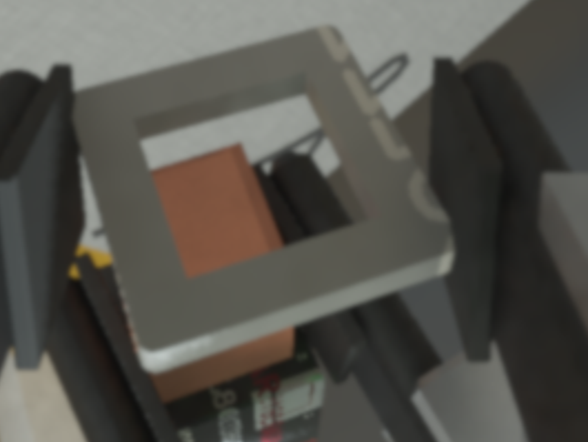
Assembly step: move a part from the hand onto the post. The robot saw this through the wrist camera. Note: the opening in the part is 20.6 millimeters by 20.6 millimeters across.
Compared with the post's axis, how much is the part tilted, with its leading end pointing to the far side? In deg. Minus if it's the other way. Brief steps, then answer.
Leading end at (252, 188)
10 mm back along its center line: (252, 132)
If it were straight, that would be at (250, 138)
The difference has a component of 6.8 px to the far side
At about 8.39 px/mm, that's 6.8 / 8.39 = 0.8 mm
Its tail end leans asin(0.8 / 10) = 5° that way, so its leading end points to the near side
Answer: -5

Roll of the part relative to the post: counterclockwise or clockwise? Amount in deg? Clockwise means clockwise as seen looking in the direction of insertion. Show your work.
Across its leading end, its midline runs from (103, 233) to (389, 146)
Matched to the post, that would run from (103, 232) to (390, 147)
So it's rolled about 1° counterclockwise
Answer: 1 degree counterclockwise

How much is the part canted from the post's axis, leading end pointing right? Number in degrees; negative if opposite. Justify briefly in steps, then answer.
Leading end at (252, 188)
10 mm back along its center line: (252, 132)
If it were straight, that would be at (250, 138)
The difference has a component of 2.6 px right
At about 9.85 px/mm, that's 2.6 / 9.85 = 0.3 mm
Its tail end leans asin(0.3 / 10) = 2° that way, so its leading end points left
Answer: -2

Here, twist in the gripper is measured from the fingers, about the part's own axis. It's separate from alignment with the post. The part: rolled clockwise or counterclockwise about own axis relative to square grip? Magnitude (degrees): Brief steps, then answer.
Across its leading end, its midline runs from (103, 233) to (389, 146)
Square in the fingers, that would run from (100, 188) to (403, 188)
So it's rolled about 20° counterclockwise
Answer: 20 degrees counterclockwise

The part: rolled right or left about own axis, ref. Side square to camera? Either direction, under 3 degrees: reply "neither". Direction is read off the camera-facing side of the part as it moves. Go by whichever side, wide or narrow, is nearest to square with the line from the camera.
Right

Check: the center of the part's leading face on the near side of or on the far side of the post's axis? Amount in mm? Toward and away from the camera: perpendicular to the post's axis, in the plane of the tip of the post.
1.6 mm to the near side

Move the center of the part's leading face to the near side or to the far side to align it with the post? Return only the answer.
Far side
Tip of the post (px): (189, 222)
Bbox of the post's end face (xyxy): [109, 150, 272, 303]
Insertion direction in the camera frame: [0.00, 0.64, 0.77]
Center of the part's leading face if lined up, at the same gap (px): (183, 182)
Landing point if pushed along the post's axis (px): (253, 228)
